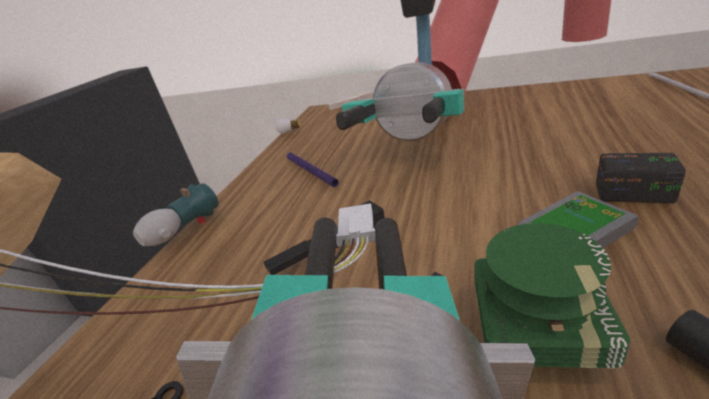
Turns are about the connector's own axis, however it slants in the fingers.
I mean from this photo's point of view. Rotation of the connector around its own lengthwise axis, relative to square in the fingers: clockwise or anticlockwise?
Anticlockwise

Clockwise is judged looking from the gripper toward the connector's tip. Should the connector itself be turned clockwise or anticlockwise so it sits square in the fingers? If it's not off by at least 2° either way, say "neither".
Clockwise

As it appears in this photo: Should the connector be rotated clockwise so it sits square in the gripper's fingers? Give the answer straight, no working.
Yes

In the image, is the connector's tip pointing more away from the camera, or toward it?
Away
